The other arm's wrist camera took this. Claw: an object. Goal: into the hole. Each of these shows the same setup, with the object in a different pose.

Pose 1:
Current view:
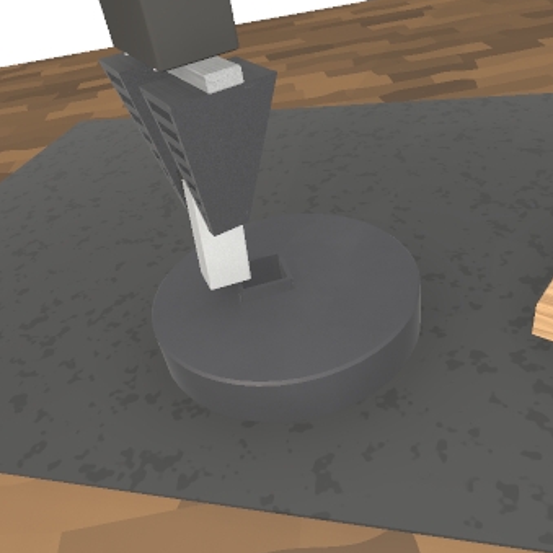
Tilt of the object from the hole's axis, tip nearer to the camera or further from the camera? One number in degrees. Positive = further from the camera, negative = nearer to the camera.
-5
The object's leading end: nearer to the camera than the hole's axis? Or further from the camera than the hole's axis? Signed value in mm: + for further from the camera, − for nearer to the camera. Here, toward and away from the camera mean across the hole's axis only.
-0.4
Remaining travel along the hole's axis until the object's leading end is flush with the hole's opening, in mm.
2.9 mm

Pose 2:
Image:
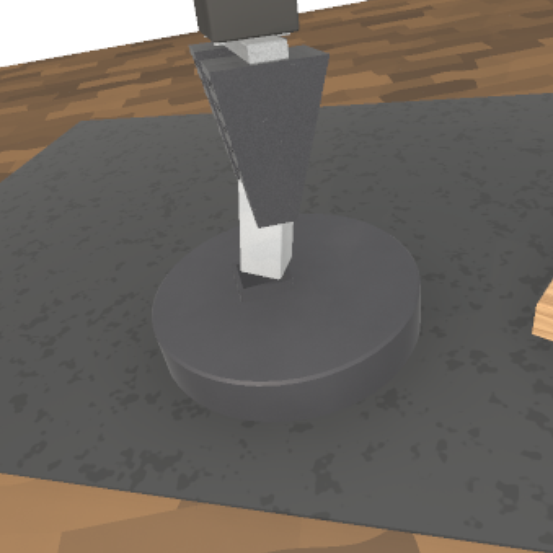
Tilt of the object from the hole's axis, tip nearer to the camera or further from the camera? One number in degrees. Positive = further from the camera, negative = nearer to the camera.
4
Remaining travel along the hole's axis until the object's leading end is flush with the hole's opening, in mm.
4.0 mm

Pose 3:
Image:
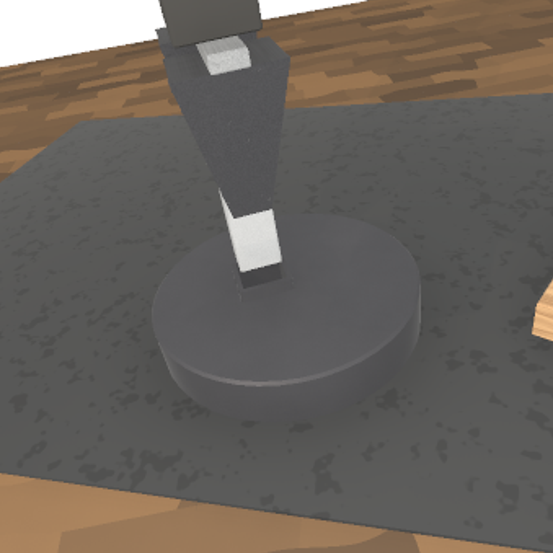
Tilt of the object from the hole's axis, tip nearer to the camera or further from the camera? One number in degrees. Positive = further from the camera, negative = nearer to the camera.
0
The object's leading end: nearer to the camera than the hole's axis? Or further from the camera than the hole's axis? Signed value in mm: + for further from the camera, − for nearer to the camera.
0.0
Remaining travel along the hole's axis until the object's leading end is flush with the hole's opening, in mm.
9.1 mm

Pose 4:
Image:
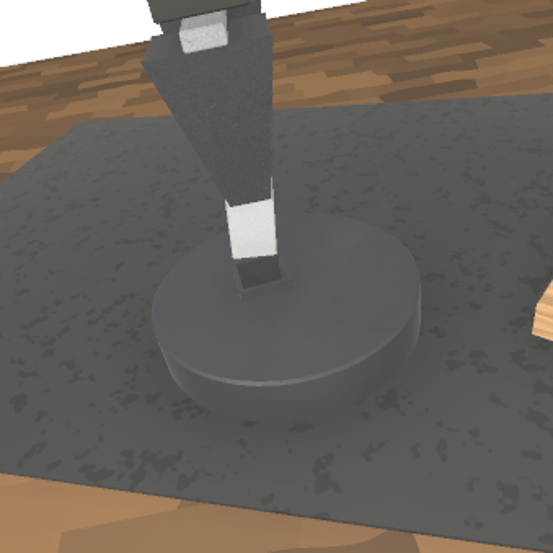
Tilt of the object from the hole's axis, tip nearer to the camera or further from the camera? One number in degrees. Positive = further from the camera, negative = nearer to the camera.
5
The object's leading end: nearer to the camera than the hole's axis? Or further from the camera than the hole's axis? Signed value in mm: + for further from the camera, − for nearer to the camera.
-4.2
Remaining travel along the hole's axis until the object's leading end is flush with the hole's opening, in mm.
18.9 mm

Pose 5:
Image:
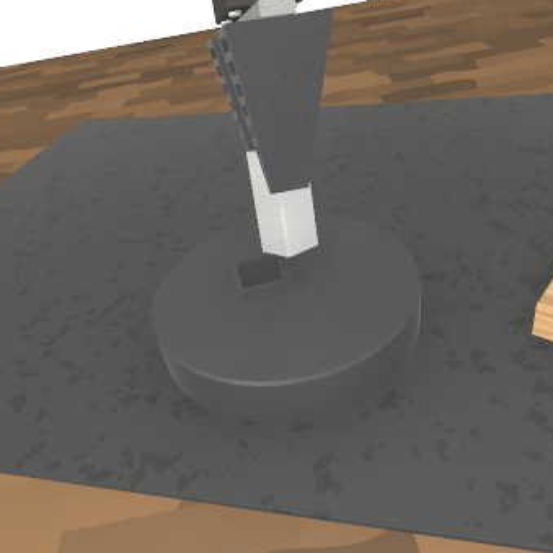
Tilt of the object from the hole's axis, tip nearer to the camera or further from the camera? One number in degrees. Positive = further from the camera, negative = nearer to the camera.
-16
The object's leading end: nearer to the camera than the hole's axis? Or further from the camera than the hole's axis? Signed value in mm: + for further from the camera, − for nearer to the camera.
3.4
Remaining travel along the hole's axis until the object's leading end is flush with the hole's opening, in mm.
7.6 mm

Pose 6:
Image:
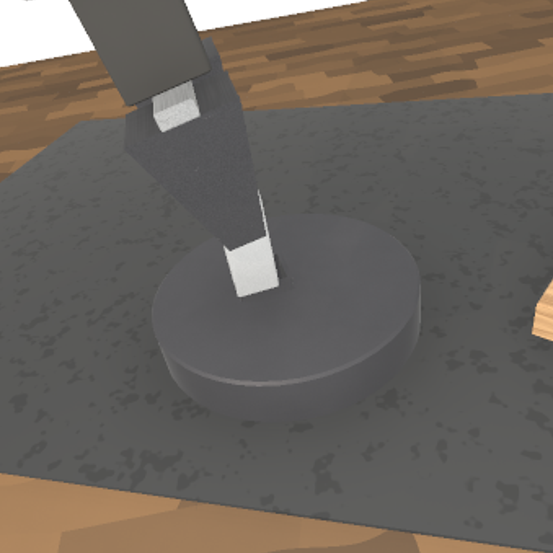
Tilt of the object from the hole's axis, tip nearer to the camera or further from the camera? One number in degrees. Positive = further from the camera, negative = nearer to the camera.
2
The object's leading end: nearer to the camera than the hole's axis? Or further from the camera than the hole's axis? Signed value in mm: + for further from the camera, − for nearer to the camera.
-6.5
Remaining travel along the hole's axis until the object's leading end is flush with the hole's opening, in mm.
0.6 mm

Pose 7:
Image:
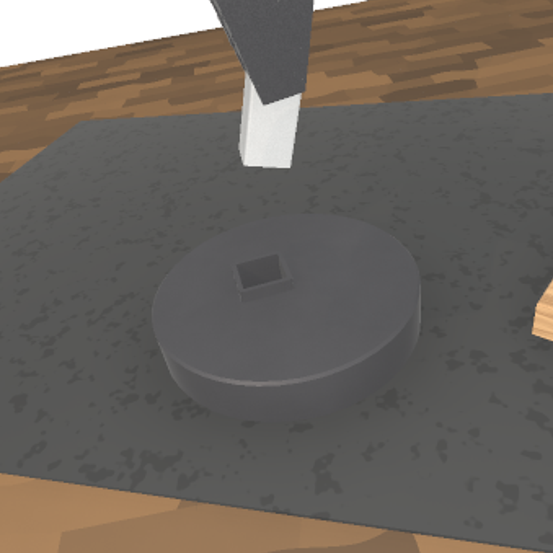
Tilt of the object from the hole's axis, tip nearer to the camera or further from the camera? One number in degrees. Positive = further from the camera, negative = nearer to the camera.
-1
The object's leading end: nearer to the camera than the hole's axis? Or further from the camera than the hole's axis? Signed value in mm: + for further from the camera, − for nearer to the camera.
1.3
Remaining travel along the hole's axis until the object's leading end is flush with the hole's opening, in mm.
56.9 mm

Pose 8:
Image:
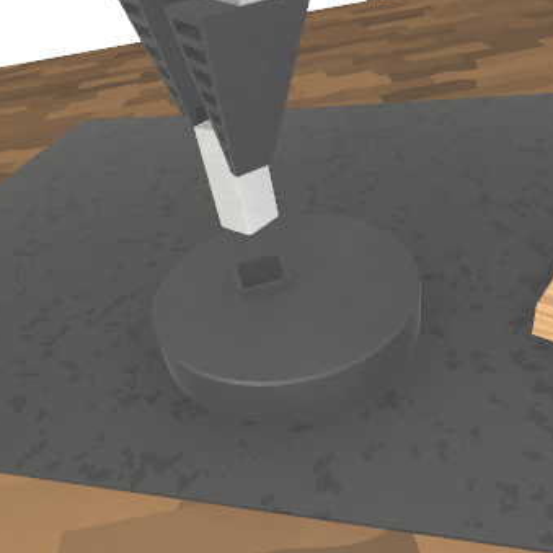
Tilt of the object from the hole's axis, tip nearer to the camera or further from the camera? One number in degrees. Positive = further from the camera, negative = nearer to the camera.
-3
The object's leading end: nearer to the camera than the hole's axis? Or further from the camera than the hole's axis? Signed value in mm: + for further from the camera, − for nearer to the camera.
4.7
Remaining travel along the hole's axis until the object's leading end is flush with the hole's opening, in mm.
25.9 mm
